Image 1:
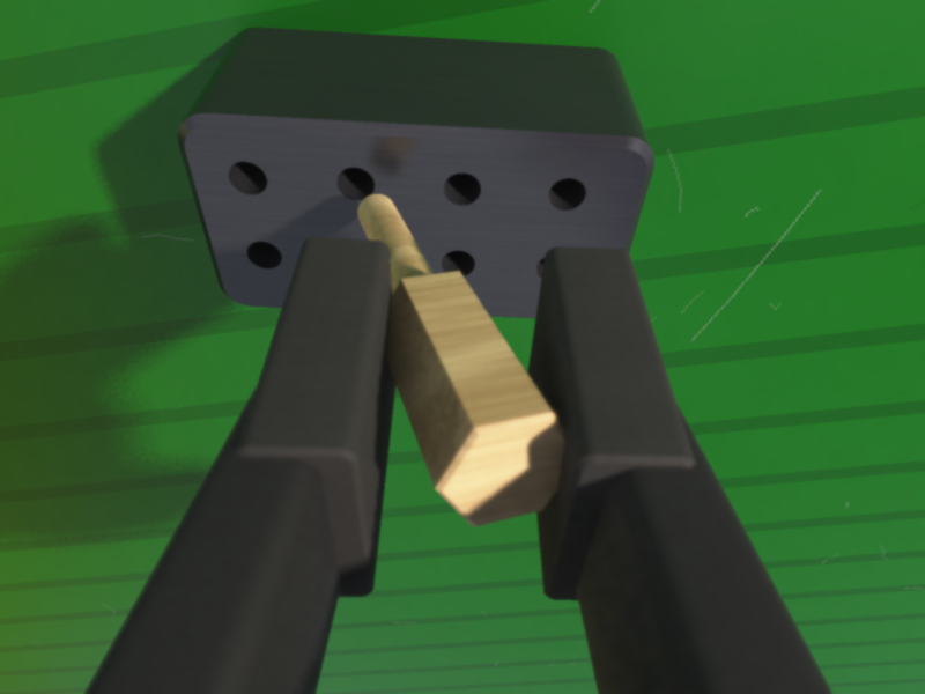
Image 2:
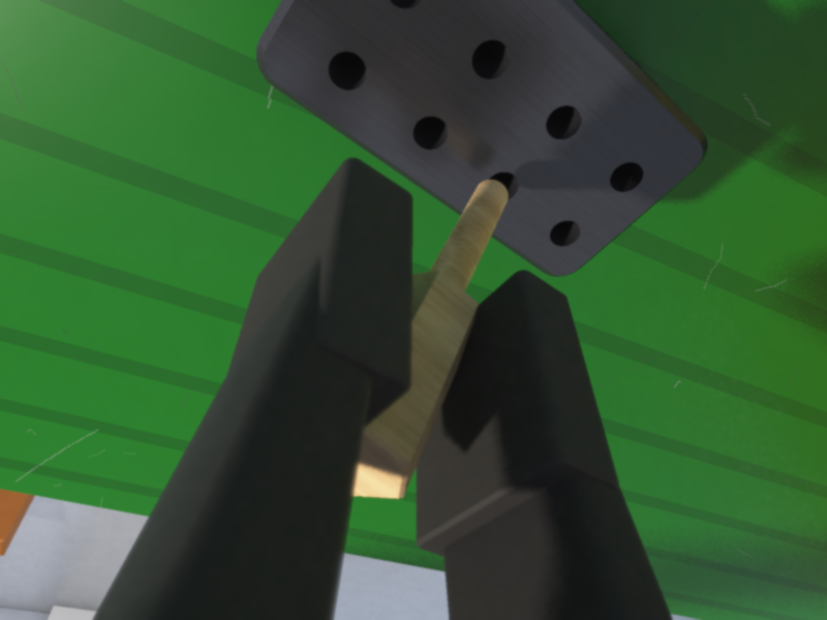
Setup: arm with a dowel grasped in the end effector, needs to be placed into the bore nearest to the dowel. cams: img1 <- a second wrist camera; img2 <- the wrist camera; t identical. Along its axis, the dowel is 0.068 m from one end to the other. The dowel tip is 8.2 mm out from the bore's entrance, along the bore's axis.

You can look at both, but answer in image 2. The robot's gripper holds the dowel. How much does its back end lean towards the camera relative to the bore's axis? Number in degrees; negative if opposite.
8

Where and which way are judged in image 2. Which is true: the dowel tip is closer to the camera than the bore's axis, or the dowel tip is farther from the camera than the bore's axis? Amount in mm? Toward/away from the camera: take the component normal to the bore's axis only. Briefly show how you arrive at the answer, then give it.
Image 2: tip at (492, 194), bore at (502, 186)
Image 1: tip at (376, 211), bore at (355, 184)
Let g be the gap along the axis, d the offset away from image 2's camera, and s the offset to the right in image 2
s ≈ -2.4 mm
In image 2 it looks 0.8 mm out along the axis: 0.5 g + 0.86 d + 0.02 s = 0.8
In image 1 it looks 3.7 mm out along the axis: 0.55 g - 0.27 d + 0.79 s = 3.7
Solving: g = 8.3 mm, d = -3.8 mm
=> 3.8 mm closer

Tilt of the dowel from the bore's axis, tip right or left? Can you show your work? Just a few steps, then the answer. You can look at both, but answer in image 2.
Tip at (492, 194)
50 mm back along its center line: (405, 361)
If it were straight, that would be at (540, 379)
The difference has a component of 123.8 px left
At about 7.31 px/mm, that's 123.8 / 7.31 = 16.9 mm
Its back end leans asin(16.9 / 50) = 20° that way, so its tip points right
=> right
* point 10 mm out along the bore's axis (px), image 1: (349, 215)
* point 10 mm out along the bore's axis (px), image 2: (509, 211)
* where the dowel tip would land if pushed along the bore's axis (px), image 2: (487, 174)
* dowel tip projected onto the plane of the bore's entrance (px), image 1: (380, 185)

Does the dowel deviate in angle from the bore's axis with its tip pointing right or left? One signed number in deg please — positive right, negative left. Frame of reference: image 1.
-14

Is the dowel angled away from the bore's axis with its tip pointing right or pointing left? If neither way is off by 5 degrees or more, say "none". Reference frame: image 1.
left
